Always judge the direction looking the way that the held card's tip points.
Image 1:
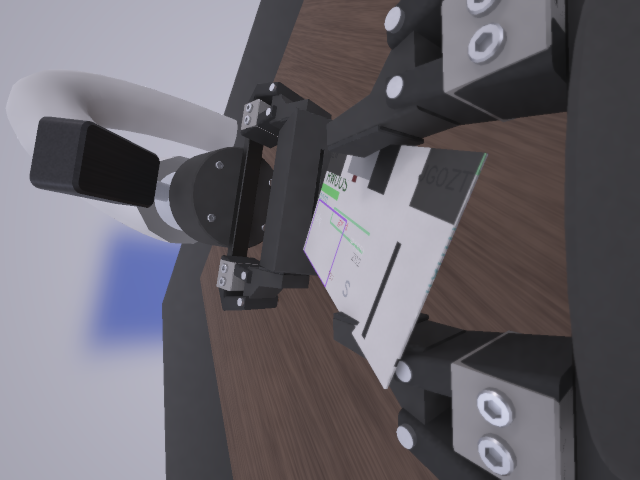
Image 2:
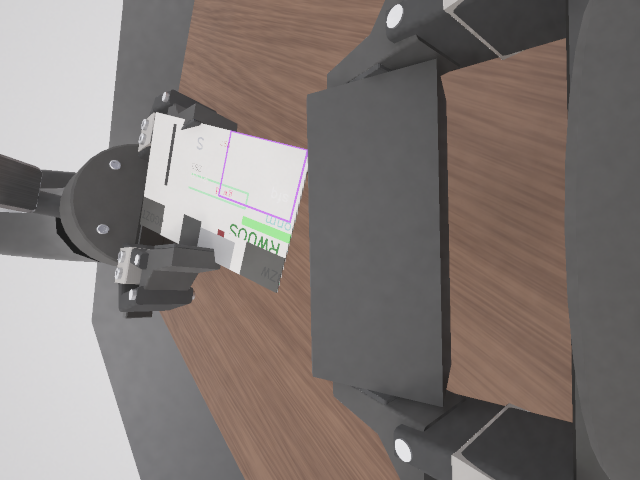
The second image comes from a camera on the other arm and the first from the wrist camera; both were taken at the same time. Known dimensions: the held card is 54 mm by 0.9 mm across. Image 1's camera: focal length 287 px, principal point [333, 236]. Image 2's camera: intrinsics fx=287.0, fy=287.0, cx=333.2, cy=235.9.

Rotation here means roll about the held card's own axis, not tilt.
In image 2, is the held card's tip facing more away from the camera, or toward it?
toward
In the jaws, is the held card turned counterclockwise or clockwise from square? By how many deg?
14 degrees clockwise
